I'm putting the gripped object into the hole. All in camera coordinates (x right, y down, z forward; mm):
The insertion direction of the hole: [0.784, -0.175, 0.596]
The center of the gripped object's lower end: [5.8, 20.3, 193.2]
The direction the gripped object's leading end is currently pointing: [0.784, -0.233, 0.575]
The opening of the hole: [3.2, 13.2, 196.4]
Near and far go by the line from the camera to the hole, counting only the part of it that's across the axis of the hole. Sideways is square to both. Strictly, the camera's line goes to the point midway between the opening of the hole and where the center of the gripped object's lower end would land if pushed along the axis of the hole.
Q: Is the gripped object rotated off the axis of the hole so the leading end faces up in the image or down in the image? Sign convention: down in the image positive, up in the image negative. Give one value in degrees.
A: -3.0
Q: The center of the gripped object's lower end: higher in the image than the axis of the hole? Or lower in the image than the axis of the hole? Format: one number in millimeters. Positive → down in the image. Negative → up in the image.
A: 7.8
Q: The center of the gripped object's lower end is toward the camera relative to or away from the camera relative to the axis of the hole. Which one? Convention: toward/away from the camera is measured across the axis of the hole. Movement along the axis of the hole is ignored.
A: Toward
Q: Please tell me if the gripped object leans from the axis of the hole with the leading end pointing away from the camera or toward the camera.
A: Toward
